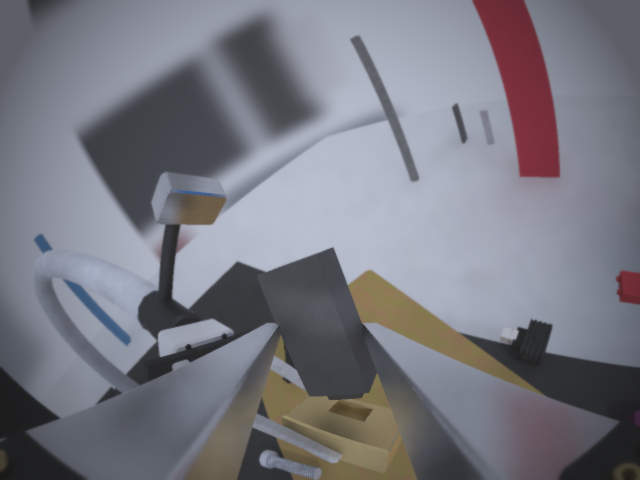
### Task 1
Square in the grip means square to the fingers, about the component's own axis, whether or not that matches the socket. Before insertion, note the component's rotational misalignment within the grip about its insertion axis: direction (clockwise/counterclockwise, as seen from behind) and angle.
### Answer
Clockwise, 26°

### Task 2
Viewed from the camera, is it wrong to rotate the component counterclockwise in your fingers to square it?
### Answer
No

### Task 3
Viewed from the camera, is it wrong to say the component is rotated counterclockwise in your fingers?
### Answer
Yes

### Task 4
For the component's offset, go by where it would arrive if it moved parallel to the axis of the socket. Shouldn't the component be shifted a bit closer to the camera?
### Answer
No

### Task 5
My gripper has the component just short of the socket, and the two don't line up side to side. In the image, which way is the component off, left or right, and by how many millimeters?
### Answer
Left, 1.5 mm

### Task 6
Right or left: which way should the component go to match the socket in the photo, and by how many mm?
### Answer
Right, 1.5 mm

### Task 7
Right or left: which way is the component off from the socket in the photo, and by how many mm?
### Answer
Left, 1.5 mm

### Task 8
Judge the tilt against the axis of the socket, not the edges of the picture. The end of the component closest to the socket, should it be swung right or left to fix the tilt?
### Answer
It should be swung left.

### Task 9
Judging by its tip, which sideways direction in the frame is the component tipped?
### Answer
Right

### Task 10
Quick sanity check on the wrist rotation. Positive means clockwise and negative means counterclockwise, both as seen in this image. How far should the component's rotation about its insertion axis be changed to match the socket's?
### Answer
6°

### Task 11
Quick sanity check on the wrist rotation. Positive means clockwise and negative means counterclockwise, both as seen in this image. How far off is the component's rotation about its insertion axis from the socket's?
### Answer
-6°

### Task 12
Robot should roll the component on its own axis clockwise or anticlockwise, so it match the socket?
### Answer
clockwise
